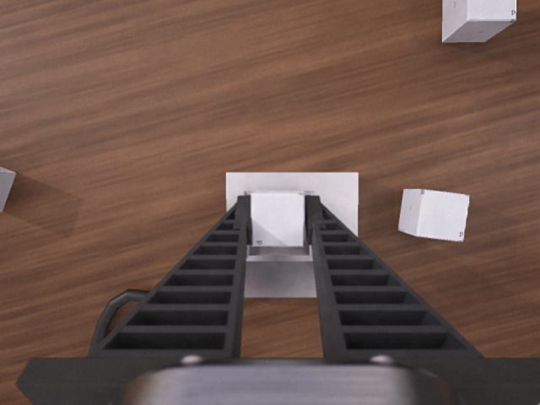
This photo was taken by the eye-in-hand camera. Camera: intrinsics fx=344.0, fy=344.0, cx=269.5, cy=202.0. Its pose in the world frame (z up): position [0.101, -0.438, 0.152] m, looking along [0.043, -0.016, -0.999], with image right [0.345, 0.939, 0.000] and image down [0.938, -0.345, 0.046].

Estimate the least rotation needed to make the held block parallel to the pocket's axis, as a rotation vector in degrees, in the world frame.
[-5, -1, 0]

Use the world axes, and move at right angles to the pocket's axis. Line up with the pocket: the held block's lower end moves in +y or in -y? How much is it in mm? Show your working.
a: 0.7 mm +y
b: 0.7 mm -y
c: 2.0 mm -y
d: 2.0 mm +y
Move right ≈ -0.2 mm, along [0.34, 0.94, 0.00]
Move down in the image ≈ 5.4 mm, along [0.94, -0.34, 0.00]
y: -0.2 × 0.94 + 5.4 × -0.34 = -2.0 mm
Answer: c

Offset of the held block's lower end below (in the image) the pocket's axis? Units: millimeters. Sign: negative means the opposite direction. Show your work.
Leading end at (280, 213), pocket at (279, 225)
Gap along the axis ≈ 3.4 mm
Pushed straight in, it lands at (280, 212)
Its miss has a component of 13.2 px up in the image
Scale that way ≈ 2.43 px/mm
Offset = 13.2 / 2.43 = 5.4 mm
Answer: -5.4

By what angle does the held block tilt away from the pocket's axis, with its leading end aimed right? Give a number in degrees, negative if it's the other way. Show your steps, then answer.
Leading end at (280, 213)
20 mm back along its center line: (277, 220)
If it were straight, that would be at (282, 217)
The difference has a component of 4.4 px left
At about 2.93 px/mm, that's 4.4 / 2.93 = 1.5 mm
Its tail end leans asin(1.5 / 20) = 4° that way, so its leading end points right
Answer: 4

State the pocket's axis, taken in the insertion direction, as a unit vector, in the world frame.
[0.00, 0.00, -1.00]

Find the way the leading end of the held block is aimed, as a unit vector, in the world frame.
[-0.02, 0.09, -1.00]

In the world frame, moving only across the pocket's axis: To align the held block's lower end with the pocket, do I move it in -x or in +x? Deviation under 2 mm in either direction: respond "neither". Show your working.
Move right ≈ -0.2 mm, along [0.34, 0.94, 0.00]
Move down in the image ≈ 5.4 mm, along [0.94, -0.34, 0.00]
x: -0.2 × 0.34 + 5.4 × 0.94 = 5.0 mm
Answer: +x

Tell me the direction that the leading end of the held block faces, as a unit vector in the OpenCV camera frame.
[0.08, -0.09, 0.99]

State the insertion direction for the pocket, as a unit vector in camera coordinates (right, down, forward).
[0.00, -0.05, 1.00]

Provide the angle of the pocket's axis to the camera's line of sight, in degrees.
7

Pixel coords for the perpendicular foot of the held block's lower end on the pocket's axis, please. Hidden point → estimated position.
(279, 226)
